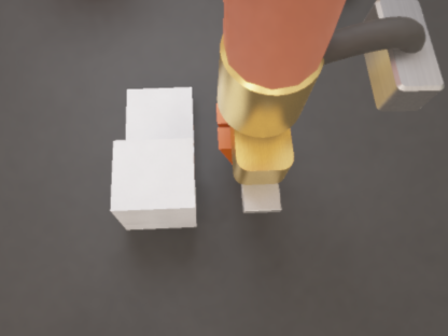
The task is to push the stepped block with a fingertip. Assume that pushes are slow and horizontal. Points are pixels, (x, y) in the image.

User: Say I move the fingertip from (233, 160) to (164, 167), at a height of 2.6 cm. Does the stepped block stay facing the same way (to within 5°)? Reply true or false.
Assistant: true
